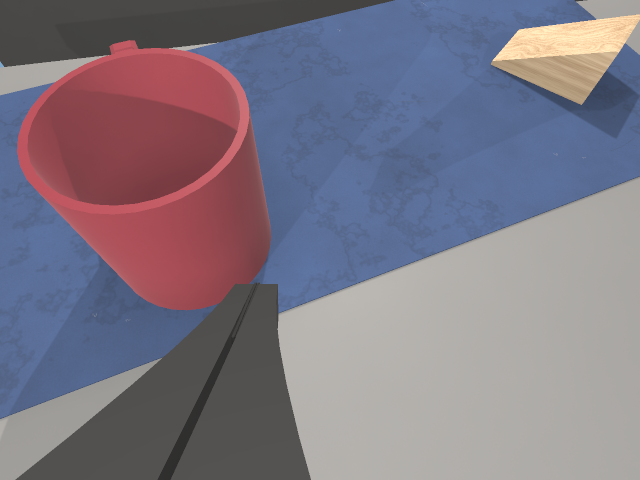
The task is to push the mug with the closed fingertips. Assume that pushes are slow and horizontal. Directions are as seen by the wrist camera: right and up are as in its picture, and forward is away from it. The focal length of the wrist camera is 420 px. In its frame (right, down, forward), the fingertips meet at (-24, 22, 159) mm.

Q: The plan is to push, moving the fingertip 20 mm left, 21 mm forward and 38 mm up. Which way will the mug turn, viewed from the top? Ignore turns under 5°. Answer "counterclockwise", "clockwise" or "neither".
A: counterclockwise

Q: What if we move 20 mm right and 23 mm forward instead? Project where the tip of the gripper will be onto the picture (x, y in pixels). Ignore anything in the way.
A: (312, 291)
